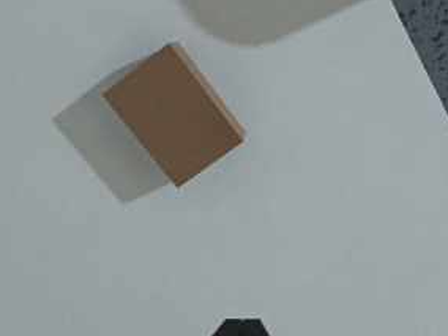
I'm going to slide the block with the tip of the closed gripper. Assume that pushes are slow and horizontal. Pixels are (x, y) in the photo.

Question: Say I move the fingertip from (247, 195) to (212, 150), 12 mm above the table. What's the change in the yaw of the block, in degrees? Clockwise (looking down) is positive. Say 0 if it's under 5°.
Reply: 0
